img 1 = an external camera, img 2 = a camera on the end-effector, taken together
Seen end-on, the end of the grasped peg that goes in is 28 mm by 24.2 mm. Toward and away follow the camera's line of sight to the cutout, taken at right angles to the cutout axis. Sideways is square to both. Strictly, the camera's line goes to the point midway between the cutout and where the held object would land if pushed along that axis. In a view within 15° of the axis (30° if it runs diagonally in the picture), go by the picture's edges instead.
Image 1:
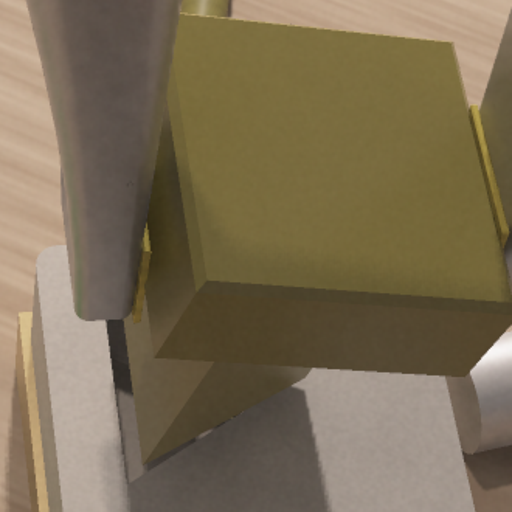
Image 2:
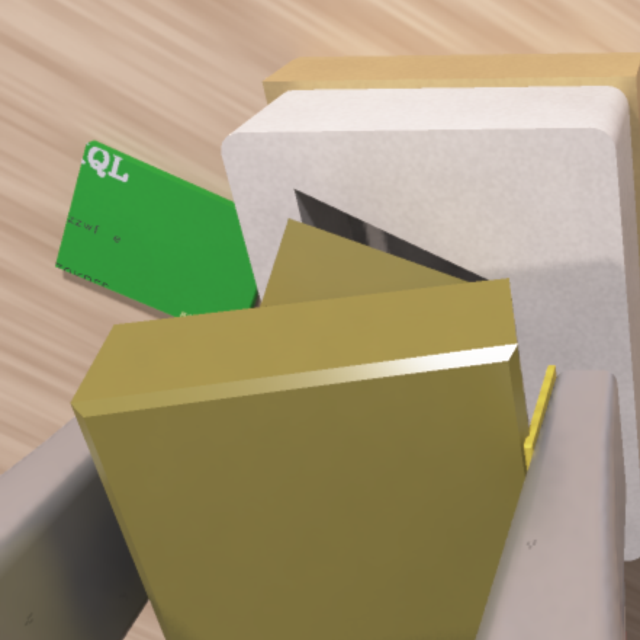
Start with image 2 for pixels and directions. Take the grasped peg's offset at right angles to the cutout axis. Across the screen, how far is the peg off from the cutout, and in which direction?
1.2 mm to the right

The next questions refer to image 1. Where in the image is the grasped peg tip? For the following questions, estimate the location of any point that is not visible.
x=185, y=375

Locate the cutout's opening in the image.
x=177, y=381

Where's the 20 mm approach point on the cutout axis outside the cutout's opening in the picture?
x=191, y=302

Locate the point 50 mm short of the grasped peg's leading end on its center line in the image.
x=332, y=159

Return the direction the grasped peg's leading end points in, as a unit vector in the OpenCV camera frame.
[-0.26, 0.55, 0.80]

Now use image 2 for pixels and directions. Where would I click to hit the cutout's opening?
x=375, y=283

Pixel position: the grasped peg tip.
x=374, y=301

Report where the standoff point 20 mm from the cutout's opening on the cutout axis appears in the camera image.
x=326, y=355

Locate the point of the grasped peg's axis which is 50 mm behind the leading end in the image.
x=345, y=534

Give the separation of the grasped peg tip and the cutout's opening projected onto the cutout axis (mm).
3.4 mm

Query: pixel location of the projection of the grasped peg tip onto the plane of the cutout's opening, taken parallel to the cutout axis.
x=381, y=289

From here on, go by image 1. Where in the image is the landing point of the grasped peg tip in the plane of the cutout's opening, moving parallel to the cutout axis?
x=183, y=388

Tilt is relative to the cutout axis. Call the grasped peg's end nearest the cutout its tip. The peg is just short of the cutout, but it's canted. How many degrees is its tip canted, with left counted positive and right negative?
+13°

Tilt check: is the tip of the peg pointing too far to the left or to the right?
left

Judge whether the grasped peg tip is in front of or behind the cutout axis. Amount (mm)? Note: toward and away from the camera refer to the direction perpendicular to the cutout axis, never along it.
in front, 0.8 mm

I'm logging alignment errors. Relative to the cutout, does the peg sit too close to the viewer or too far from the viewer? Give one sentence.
It sits too close to the viewer.
